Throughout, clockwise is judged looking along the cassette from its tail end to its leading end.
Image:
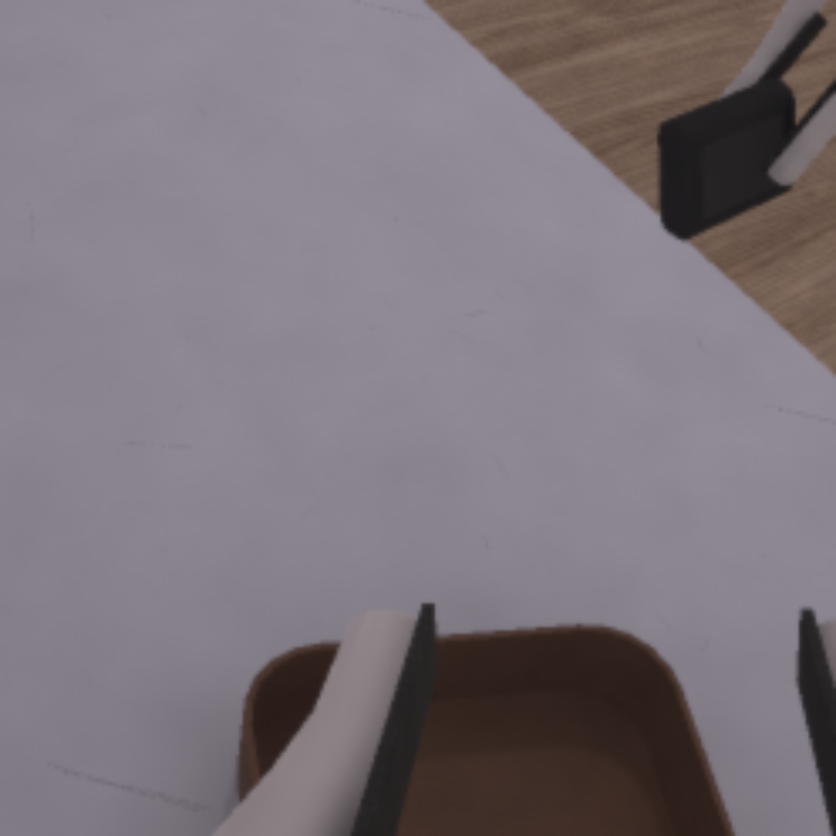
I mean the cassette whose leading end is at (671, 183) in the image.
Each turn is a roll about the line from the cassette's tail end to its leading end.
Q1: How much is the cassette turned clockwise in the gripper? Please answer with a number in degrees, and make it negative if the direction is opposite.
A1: 17
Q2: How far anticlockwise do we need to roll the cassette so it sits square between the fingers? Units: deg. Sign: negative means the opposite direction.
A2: 17
